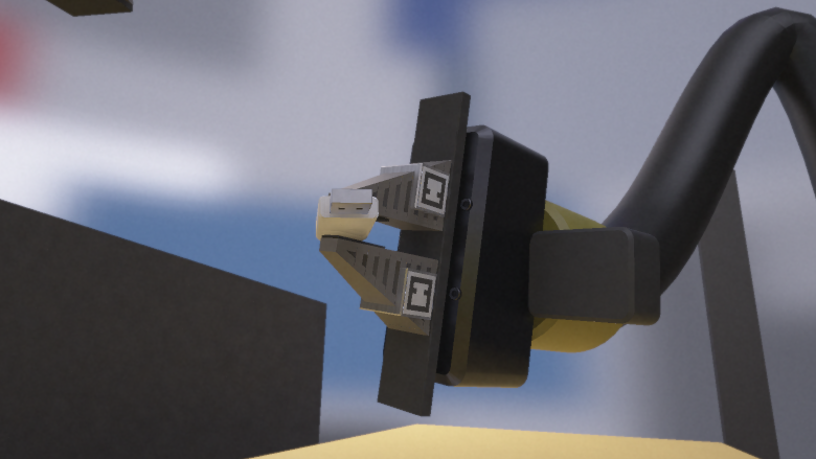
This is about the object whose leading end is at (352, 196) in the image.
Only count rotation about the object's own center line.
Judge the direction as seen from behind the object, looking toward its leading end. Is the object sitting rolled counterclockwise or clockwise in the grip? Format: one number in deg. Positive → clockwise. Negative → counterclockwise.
9

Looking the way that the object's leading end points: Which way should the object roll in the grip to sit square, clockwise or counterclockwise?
Counterclockwise
